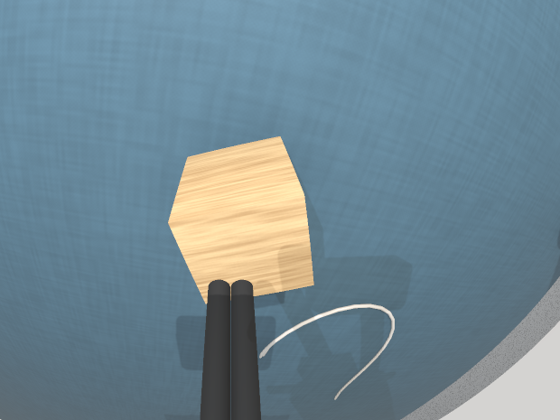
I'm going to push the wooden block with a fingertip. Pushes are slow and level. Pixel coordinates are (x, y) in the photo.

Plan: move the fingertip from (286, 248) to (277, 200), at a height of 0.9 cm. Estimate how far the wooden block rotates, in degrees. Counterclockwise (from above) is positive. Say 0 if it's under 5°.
24
